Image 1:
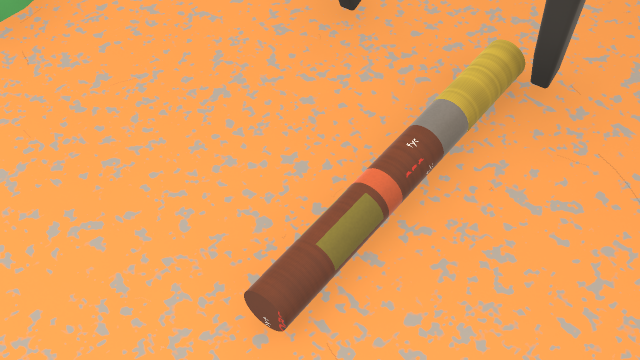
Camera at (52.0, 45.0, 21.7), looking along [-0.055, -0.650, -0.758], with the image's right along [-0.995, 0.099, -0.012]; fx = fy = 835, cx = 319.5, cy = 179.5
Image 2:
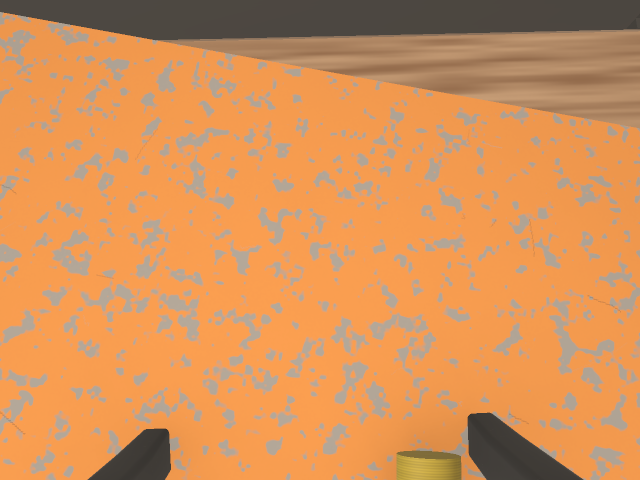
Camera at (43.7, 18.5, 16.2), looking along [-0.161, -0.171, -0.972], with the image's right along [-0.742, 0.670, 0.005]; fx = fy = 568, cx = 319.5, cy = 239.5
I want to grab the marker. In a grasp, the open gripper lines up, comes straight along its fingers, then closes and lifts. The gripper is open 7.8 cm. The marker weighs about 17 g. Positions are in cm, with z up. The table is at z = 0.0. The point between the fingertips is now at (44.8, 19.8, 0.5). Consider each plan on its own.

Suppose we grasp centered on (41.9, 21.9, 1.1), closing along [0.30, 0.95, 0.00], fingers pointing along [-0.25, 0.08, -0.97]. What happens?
A finger catches its edge, and pushes it aside.

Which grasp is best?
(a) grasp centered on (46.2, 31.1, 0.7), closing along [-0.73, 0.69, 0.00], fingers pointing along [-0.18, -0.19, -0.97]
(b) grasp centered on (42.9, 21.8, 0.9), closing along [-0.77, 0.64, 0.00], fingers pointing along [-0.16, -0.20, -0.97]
(b)

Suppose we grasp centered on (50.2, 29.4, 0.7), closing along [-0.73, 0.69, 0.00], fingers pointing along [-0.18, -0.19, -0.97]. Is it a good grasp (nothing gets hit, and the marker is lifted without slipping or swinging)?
Yes.
